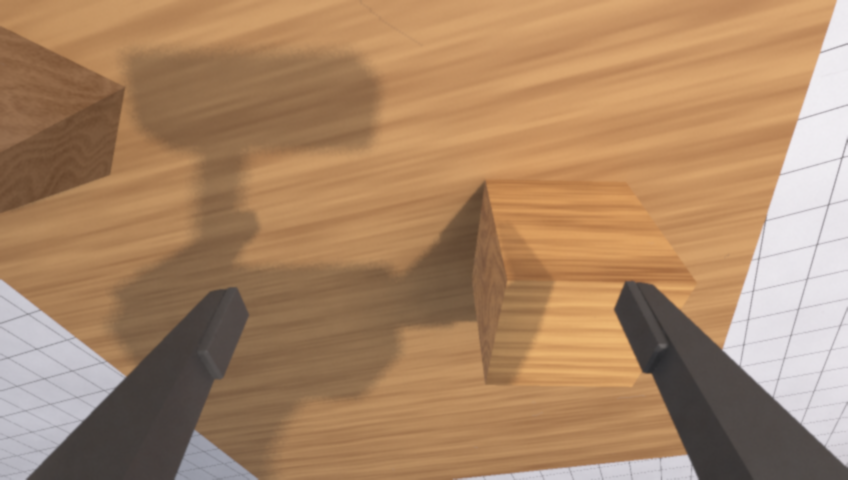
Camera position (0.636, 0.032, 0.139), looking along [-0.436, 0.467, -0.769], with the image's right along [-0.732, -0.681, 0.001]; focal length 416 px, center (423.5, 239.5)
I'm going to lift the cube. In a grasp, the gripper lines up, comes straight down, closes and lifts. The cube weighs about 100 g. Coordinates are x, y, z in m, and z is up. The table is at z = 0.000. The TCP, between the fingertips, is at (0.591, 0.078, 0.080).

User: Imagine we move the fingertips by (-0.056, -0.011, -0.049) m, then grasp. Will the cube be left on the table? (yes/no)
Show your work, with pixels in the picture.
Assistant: Open fingertips: (453, 252) and (680, 248)
Their height above the table: 0.031 m
Way in: clear.
The fingers overlap it by 0.024 m from their tips.
Width at the pads: 0.054 m
Once gripped, the pads press on it head-on.
Weight: about 100 g
Center of mass: (557, 280), 0.019 m horizontally from the middle of where it's gripped
The pads can hold that.
Answer: no
